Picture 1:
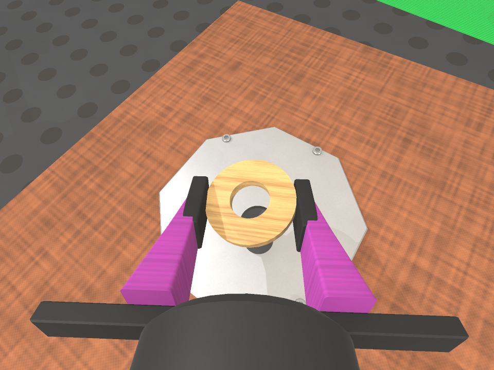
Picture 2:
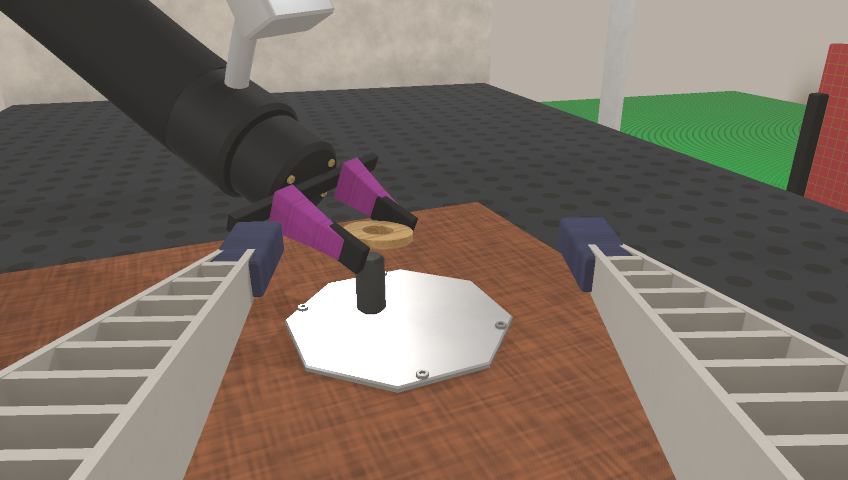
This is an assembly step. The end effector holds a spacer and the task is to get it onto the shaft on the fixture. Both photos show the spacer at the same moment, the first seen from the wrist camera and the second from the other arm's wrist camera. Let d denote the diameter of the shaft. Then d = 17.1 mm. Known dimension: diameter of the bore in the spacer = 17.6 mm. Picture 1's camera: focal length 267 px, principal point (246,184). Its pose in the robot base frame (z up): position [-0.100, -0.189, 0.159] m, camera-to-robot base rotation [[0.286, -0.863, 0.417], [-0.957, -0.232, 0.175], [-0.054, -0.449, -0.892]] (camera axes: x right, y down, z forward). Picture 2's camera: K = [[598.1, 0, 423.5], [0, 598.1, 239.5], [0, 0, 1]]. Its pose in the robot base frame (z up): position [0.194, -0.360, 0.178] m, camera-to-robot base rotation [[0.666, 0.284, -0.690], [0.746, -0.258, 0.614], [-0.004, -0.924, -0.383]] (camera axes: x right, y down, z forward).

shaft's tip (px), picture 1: (257,220)
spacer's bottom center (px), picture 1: (251,203)
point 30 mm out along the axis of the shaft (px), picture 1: (256,194)
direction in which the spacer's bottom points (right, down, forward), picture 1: [0.16, 0.45, 0.88]
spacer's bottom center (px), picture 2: (377,238)
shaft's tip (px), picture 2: (369,255)
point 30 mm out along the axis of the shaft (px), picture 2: (367,206)
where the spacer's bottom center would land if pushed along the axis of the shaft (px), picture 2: (378,256)
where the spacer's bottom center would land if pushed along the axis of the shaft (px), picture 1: (252,212)
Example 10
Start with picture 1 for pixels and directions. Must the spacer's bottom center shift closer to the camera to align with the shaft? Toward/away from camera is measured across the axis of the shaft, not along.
yes
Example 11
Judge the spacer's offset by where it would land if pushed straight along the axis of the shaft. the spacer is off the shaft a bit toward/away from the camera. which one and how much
away, 4.6 mm
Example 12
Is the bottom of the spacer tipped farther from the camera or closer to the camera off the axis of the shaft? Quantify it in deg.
0°
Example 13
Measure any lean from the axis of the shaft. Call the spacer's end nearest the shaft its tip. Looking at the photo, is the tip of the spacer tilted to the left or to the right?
To the right.
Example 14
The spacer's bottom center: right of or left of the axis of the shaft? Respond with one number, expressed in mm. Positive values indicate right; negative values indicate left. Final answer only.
-2.2
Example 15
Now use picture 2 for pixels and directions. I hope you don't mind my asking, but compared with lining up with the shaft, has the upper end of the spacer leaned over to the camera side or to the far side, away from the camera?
Far side
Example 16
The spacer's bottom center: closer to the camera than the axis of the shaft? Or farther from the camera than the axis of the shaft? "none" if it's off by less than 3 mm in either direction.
none
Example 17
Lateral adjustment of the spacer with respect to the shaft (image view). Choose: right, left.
Left
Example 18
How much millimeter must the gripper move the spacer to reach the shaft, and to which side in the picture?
5.0 mm to the left
